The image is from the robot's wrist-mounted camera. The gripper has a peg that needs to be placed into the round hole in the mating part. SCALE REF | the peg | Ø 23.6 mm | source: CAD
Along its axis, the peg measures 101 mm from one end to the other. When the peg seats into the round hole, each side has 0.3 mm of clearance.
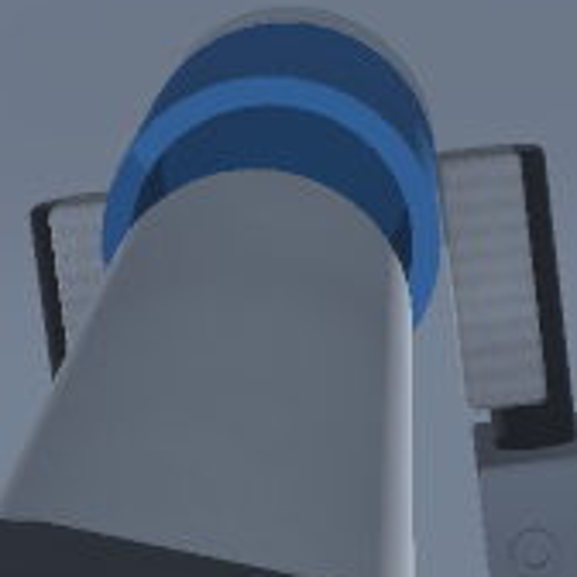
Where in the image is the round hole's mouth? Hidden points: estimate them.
(271, 243)
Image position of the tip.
(257, 317)
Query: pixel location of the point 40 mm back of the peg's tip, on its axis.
(217, 495)
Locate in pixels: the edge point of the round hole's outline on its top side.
(269, 104)
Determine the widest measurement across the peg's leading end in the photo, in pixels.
279 px
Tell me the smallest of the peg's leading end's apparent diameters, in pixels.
266 px
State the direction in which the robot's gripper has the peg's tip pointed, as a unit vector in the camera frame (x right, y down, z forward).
[-0.01, -0.23, 0.97]
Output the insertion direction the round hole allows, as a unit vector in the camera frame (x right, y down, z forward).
[-0.01, -0.23, 0.97]
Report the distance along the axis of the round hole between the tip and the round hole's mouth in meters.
Can't tell exactly when looking along the axis: probably 0.0080 to 0.0300 m. A look from the side would help.
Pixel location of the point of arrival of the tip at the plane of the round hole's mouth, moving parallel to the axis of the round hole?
(273, 243)
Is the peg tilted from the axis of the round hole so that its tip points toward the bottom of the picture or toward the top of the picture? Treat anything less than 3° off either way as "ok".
ok
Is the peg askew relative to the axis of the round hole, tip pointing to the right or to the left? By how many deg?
0°
